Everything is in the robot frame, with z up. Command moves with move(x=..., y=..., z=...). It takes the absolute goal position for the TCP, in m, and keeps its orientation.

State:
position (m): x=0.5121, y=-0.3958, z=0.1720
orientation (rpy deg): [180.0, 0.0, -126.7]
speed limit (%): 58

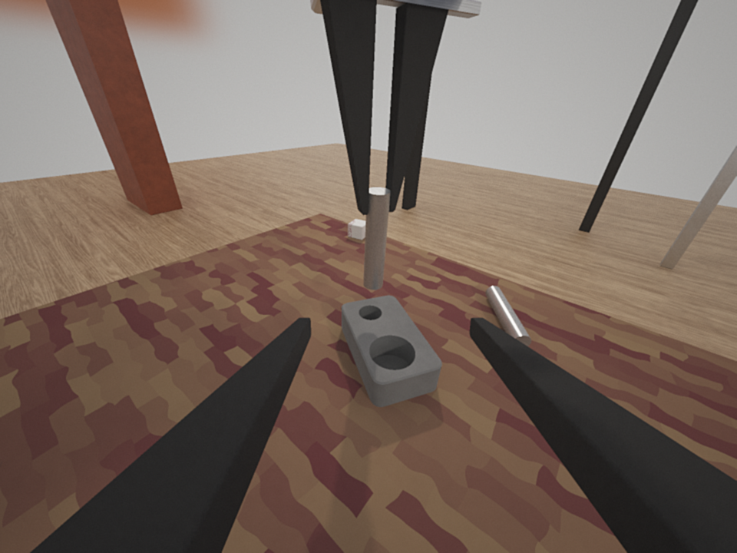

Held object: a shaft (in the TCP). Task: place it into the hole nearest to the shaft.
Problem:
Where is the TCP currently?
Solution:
x=0.5121, y=-0.3958, z=0.1720
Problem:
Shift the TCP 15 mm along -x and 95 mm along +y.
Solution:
move(x=0.4971, y=-0.3008, z=0.1720)
